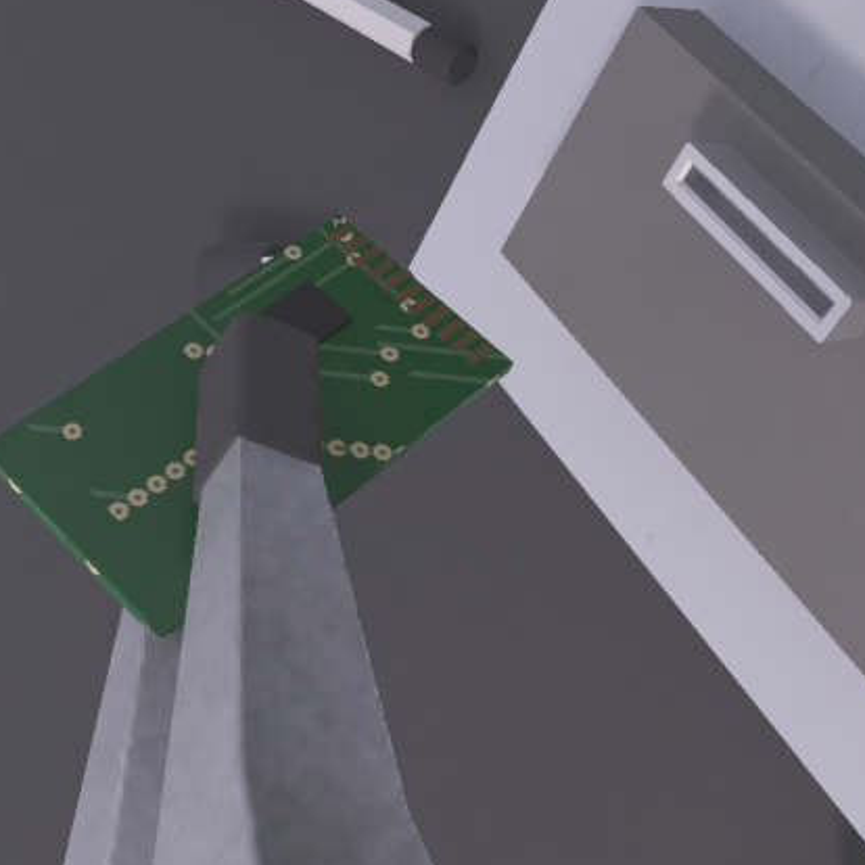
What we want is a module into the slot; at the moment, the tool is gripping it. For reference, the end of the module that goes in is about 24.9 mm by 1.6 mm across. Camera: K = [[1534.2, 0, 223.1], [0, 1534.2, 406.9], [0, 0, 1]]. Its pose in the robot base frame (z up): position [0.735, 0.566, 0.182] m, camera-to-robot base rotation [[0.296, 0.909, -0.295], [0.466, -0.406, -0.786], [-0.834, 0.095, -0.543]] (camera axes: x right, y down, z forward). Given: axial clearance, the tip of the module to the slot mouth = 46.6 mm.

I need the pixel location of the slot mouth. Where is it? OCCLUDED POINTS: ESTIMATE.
[751, 239]
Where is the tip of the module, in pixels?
[423, 290]
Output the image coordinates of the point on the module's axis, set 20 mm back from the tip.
[289, 385]
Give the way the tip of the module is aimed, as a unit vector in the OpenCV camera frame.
[0.72, -0.50, 0.47]
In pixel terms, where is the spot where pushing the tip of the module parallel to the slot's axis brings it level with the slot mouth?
[718, 269]
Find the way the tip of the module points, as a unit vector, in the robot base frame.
[-0.38, 0.17, -0.91]
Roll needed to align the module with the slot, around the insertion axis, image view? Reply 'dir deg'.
ccw 4.1
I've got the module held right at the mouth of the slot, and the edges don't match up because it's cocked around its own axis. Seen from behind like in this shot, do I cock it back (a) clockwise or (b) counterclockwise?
b
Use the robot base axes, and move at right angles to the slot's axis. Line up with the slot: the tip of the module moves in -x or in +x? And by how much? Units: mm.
0.8 mm -x
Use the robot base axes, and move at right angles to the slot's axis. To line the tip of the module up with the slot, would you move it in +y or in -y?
+y
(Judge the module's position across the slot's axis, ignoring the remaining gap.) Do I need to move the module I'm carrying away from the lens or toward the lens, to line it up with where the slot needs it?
I need to move it toward the lens.
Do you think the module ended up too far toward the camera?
No
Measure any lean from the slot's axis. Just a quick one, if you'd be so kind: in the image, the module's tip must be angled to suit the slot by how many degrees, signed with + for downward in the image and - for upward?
+24.8°
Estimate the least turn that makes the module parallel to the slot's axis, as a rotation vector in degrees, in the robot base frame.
[-10, -23, 0]
